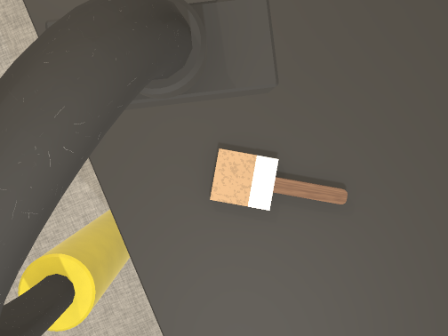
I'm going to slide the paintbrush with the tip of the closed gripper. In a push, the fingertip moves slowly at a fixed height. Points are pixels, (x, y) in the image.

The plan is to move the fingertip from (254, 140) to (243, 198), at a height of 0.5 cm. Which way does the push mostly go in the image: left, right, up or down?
down

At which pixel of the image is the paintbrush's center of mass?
(265, 182)

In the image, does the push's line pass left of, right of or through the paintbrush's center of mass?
Left of it

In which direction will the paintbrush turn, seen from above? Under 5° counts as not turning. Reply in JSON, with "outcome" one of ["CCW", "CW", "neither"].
{"outcome": "CCW"}
